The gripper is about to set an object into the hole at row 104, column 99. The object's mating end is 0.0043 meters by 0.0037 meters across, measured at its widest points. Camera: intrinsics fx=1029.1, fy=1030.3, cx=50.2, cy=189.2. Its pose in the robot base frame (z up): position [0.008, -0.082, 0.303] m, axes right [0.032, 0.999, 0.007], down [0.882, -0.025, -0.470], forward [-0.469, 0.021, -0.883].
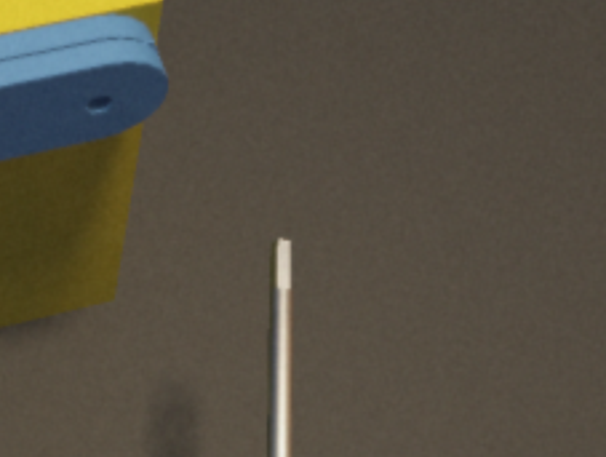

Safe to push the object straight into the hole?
Not yet. Tilt the object's back end 20.0° to the right and 6.5° further from the camera, pivoting on its tip. Shift the object 22 mm to the left and 31 mm nearer to the camera. Then slide it straight in.

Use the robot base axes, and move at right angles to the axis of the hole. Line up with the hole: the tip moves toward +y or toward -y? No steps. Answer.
-y

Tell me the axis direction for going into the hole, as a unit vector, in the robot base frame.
[-0.98, -0.22, 0.00]

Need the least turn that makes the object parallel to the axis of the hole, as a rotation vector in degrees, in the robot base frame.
[0, 0, 21]

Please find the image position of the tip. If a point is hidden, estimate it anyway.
(282, 243)

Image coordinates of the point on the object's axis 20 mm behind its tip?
(281, 344)

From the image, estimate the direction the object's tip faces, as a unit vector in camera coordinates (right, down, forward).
[0.11, -0.87, 0.47]

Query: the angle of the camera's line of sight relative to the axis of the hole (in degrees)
59.3

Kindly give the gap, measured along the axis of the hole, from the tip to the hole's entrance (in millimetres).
24

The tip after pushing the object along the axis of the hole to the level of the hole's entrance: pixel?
(239, 136)

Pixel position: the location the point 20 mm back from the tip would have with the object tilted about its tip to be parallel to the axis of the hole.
(321, 341)
